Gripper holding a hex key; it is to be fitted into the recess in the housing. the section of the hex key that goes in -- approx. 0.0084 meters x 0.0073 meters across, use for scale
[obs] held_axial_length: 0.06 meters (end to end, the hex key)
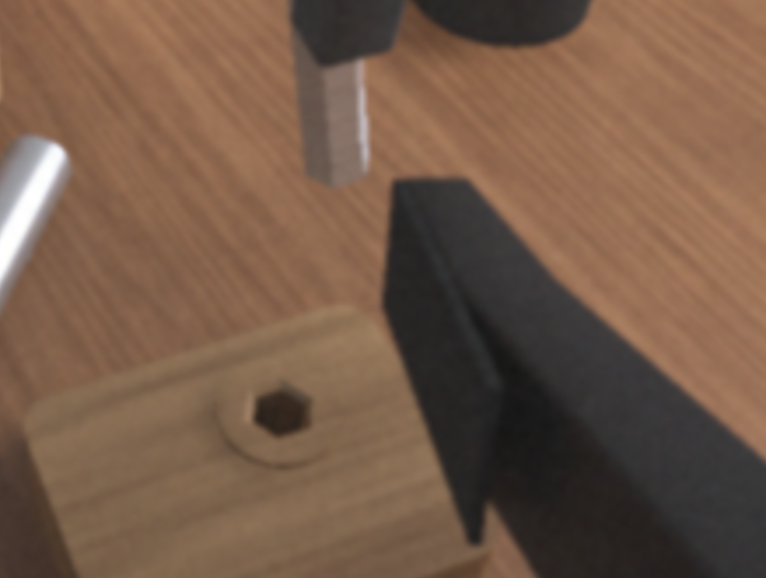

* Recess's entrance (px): [279, 409]
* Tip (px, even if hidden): [336, 167]
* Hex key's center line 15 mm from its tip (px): [329, 78]
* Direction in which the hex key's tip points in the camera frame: [0.17, 0.73, 0.66]
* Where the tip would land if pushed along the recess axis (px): [305, 398]

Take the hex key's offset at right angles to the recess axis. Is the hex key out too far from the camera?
Yes

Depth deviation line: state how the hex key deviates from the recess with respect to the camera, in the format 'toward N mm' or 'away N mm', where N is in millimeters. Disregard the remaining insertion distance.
away 2.6 mm

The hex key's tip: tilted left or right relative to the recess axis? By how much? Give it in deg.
Right, 8.4°

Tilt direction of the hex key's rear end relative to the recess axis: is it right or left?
Left
